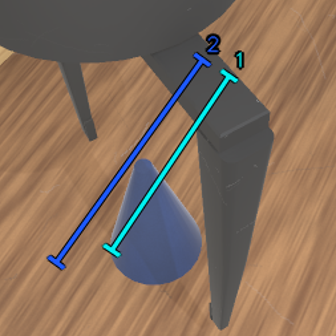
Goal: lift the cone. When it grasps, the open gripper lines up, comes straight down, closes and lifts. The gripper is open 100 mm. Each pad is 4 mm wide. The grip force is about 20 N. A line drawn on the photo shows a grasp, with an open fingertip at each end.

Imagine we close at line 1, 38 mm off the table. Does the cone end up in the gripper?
Yes.
